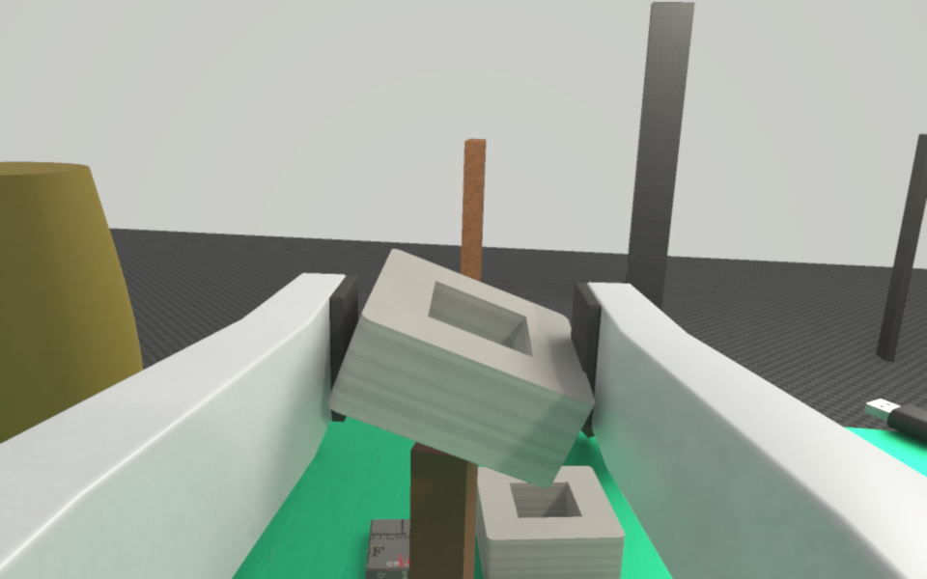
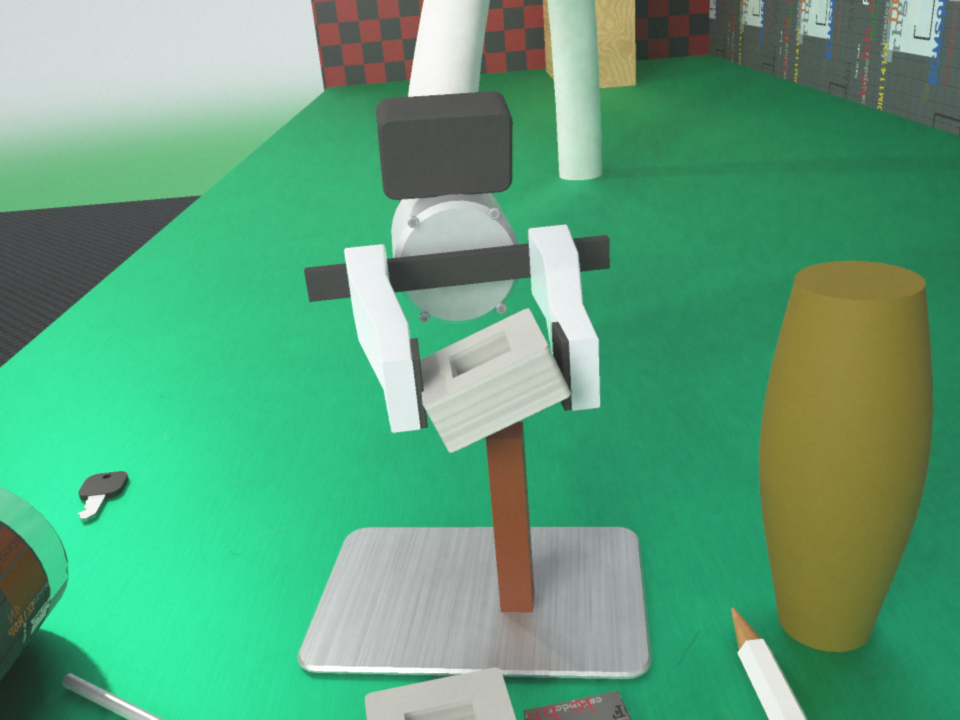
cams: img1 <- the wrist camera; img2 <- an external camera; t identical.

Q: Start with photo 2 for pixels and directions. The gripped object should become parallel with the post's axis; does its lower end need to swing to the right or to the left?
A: left
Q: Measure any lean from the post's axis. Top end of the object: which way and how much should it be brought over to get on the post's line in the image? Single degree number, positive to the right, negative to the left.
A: 21°
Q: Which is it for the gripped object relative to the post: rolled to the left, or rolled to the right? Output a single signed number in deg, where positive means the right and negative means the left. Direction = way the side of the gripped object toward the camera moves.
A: +12
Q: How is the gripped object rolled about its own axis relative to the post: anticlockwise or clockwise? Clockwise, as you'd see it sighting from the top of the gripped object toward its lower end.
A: anticlockwise
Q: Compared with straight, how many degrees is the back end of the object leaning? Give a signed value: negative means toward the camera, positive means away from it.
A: +2°
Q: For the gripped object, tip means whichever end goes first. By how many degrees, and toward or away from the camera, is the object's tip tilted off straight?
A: 2 degrees, toward the camera.
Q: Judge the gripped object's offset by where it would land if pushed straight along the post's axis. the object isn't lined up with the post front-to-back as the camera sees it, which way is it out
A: back, away from the camera
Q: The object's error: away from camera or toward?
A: Away from the camera.
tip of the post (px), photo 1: [446, 440]
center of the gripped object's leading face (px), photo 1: [446, 394]
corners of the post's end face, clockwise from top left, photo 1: [426, 424], [479, 431], [467, 457], [410, 449]
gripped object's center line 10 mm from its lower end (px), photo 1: [466, 349]
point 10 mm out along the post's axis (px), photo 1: [447, 393]
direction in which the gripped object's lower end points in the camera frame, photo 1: [-0.38, 0.87, 0.30]
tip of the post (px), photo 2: [504, 430]
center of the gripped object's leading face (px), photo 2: [502, 400]
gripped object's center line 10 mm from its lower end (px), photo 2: [489, 373]
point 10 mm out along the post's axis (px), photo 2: [502, 401]
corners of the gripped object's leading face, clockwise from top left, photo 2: [442, 403], [549, 351], [572, 396], [449, 454]
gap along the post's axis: 10.2 mm
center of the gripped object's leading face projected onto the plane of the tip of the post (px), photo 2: [504, 428]
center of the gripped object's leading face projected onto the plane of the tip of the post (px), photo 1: [445, 442]
